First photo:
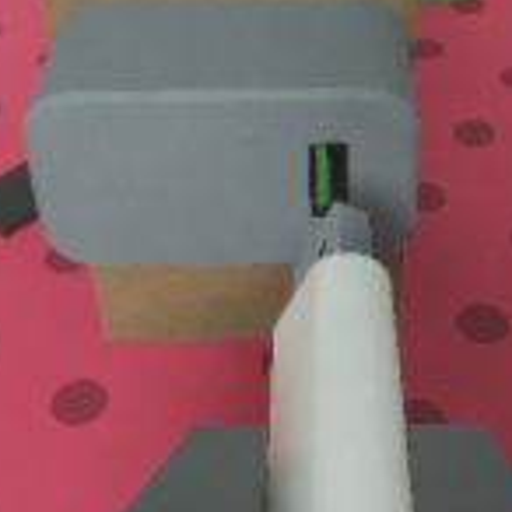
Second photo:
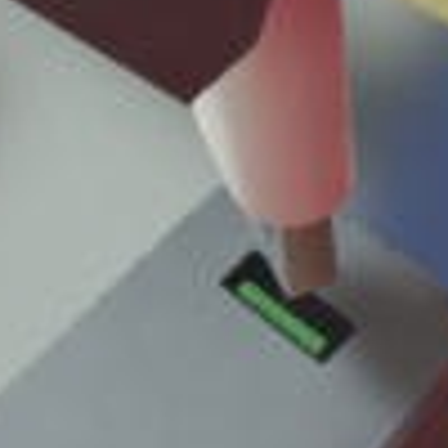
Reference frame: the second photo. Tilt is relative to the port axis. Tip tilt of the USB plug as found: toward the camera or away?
As found, the tip is tilted 4° toward the camera.

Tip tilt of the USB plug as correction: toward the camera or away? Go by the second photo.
As correction, the tip should be tilted 4° away from the camera.

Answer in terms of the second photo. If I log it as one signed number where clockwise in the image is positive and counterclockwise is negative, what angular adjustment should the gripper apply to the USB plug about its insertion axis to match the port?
-27°

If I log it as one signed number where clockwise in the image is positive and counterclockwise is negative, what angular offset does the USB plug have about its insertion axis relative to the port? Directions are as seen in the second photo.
27°

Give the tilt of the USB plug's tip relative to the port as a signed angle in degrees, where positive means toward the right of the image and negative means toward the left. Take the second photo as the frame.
+5°

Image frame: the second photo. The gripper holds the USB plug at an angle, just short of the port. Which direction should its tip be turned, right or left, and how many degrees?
Left, 5 degrees
